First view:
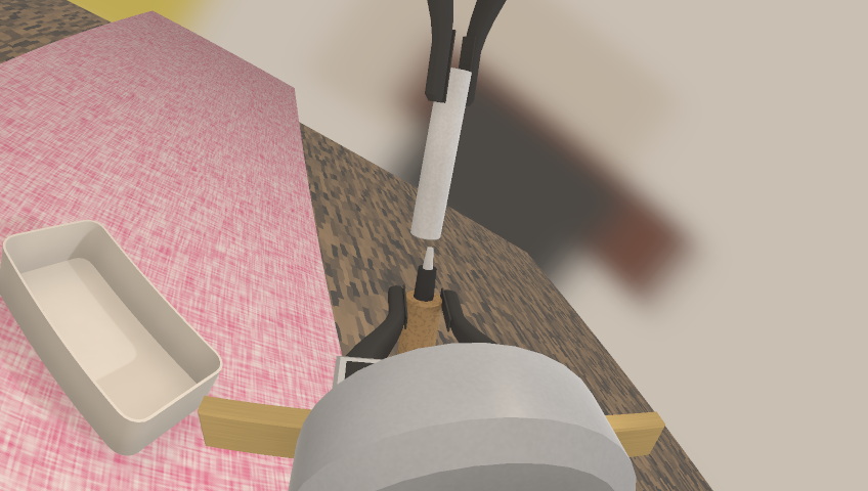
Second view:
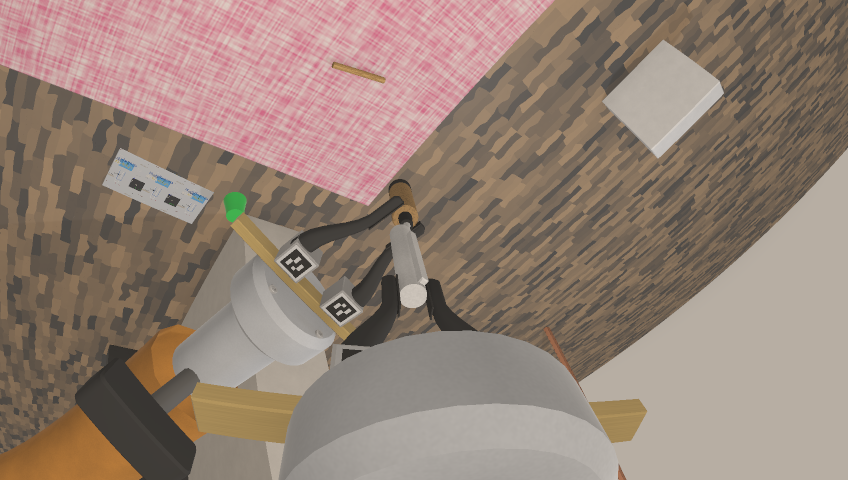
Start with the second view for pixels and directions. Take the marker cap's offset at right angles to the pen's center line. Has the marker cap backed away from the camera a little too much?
No
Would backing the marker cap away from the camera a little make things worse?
No
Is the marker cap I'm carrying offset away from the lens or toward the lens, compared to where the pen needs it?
It's offset toward the lens.
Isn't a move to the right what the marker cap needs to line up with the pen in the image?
Yes
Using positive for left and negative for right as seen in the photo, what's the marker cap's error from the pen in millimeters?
+3.5 mm
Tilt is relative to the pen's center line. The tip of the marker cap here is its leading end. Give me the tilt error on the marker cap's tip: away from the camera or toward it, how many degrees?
Toward the camera, 2°
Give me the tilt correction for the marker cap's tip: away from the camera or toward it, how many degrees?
Away from the camera, 2°
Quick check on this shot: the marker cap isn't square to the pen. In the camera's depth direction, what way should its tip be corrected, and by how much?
Away from the camera, 2°
